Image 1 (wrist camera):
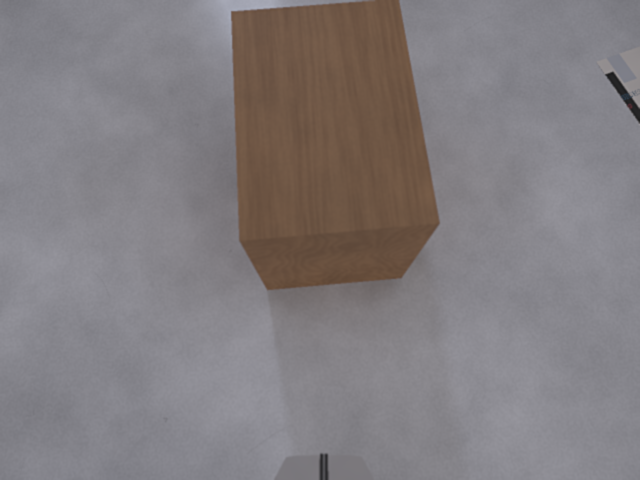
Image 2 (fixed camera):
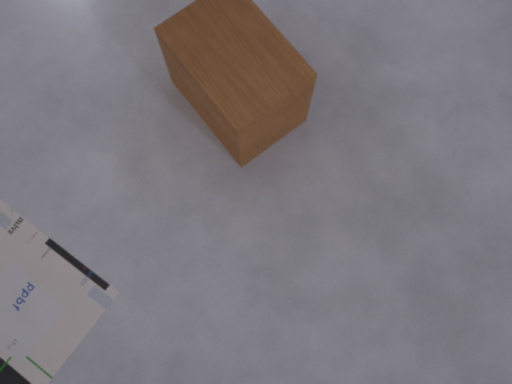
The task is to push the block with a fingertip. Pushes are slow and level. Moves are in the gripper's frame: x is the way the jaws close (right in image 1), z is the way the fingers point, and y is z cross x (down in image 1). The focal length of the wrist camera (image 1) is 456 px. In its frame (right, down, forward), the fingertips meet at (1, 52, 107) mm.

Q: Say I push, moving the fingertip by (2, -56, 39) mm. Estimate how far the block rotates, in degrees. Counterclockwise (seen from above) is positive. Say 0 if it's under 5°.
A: 0

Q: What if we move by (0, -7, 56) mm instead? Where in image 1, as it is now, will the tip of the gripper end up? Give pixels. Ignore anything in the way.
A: (322, 326)
